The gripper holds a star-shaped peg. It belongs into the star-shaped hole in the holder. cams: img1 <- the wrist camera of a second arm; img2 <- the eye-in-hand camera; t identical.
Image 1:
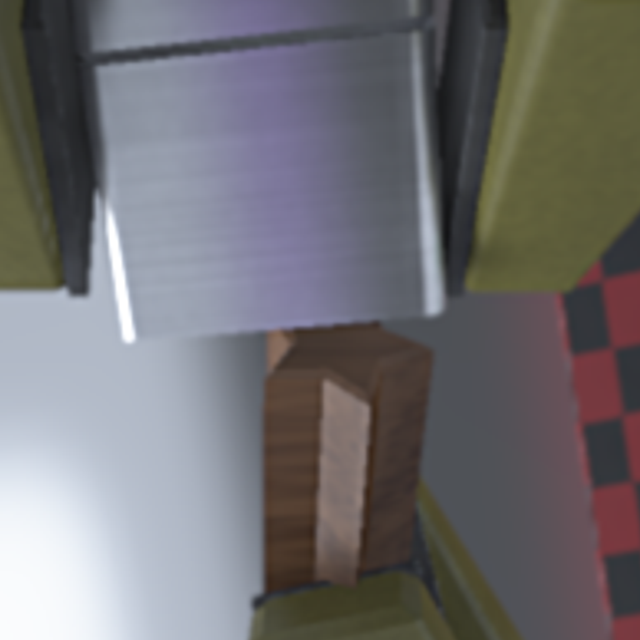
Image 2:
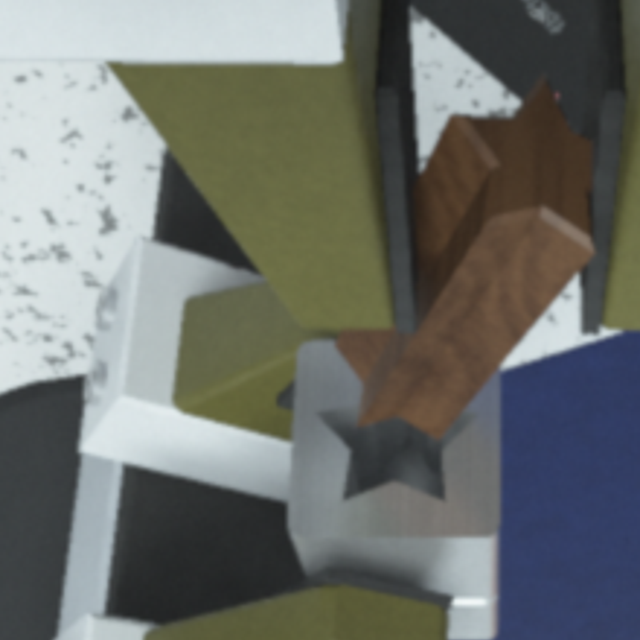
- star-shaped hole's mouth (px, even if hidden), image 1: [288, 281]
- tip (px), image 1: [341, 341]
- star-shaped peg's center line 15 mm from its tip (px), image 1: [331, 526]
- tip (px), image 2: [399, 380]
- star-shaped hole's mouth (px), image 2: [396, 437]
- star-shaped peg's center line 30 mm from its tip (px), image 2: [541, 164]
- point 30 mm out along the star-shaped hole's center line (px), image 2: [356, 171]
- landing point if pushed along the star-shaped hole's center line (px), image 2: [402, 406]
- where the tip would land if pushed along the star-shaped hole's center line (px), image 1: [336, 274]
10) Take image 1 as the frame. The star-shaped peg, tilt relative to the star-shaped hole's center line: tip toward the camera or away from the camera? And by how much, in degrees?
toward, 19.6°
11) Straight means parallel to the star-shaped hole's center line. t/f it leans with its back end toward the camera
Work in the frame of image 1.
false
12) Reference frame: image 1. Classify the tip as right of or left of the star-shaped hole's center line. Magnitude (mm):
right, 2.7 mm
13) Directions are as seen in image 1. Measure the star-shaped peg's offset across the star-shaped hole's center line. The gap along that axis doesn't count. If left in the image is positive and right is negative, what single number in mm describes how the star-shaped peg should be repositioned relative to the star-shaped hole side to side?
+2.7 mm
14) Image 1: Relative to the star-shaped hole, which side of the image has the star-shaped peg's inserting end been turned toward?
Right
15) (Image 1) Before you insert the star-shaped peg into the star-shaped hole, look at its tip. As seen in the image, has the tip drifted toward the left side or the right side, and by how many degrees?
The right side, 6.0 degrees
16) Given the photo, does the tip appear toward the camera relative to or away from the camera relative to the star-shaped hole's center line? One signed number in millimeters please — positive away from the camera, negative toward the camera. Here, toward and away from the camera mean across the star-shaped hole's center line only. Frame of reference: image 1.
0.2
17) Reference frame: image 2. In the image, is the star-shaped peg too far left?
No
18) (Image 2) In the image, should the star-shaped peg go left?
Yes
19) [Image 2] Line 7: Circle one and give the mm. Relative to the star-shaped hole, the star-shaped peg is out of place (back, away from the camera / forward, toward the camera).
Back, away from the camera, 2.6 mm
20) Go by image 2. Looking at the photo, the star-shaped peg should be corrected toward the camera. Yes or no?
Yes
